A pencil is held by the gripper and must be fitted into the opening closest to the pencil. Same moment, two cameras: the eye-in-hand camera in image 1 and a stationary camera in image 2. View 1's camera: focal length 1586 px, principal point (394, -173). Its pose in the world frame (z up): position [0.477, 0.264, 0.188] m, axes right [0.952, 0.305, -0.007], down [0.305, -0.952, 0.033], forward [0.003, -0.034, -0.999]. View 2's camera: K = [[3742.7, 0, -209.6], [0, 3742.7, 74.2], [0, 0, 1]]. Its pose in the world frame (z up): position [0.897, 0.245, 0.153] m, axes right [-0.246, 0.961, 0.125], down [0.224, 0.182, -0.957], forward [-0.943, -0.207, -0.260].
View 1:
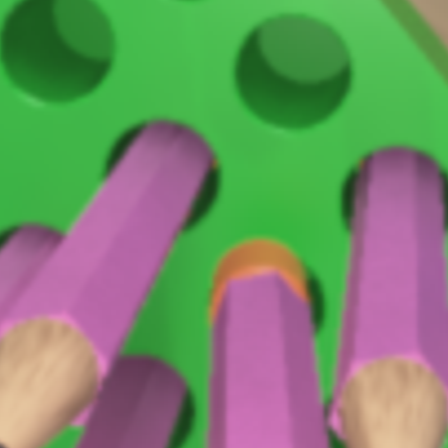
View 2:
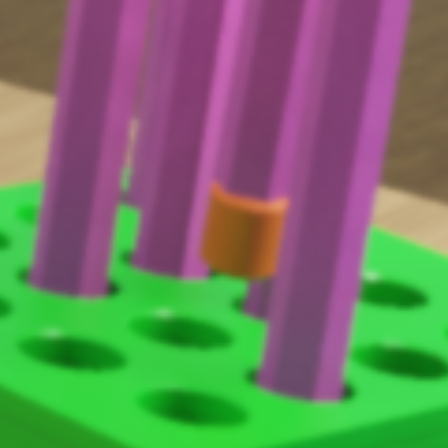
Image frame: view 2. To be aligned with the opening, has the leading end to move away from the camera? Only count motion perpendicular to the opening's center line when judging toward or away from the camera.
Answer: no

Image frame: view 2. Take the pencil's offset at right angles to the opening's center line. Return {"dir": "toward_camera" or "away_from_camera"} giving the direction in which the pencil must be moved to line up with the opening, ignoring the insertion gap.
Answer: {"dir": "toward_camera"}

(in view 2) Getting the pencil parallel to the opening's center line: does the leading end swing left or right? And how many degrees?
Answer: right, 1°

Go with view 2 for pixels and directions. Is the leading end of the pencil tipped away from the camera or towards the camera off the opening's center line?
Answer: away

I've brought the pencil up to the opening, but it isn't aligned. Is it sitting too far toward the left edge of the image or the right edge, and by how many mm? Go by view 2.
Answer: The right edge, 5 mm
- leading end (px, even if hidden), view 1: (258, 283)
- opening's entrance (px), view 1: (267, 308)
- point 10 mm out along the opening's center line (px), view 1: (258, 341)
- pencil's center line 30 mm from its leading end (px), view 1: (264, 396)
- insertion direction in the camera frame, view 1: [0.01, -0.03, 1.00]
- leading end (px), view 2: (237, 267)
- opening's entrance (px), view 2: (180, 330)
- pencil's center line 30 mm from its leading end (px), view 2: (282, 28)
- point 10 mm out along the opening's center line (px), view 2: (193, 249)
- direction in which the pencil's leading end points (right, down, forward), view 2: [-0.13, 0.92, 0.36]
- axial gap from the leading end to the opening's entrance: 8 mm
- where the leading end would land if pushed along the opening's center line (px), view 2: (226, 334)
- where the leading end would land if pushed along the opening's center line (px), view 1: (265, 258)
